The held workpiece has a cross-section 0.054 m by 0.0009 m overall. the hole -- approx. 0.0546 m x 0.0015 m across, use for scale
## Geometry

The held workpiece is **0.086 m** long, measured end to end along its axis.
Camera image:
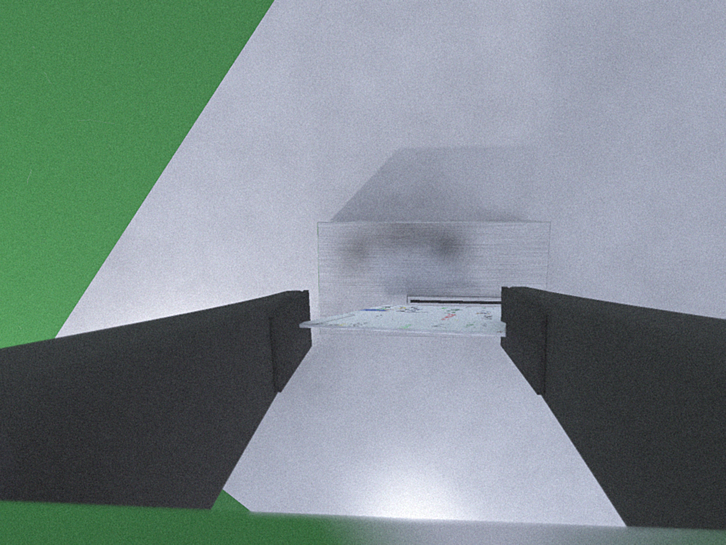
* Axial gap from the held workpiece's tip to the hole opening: 13 mm
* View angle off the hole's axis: 16°
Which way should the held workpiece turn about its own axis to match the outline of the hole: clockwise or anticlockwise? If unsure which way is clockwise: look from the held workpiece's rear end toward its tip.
Clockwise
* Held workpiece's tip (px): (442, 307)
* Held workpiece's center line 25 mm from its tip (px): (432, 311)
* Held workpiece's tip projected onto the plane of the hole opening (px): (439, 300)
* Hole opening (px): (467, 302)
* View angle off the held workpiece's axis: 9°
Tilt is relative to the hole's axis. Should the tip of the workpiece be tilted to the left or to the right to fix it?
The tip should be tilted to the left.
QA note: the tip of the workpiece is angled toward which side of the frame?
Right
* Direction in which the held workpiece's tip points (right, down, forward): [0.34, 0.01, 0.94]
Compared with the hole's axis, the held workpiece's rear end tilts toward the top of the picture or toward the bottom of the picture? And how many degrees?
9° up
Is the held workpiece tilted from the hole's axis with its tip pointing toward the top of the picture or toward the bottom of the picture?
Down
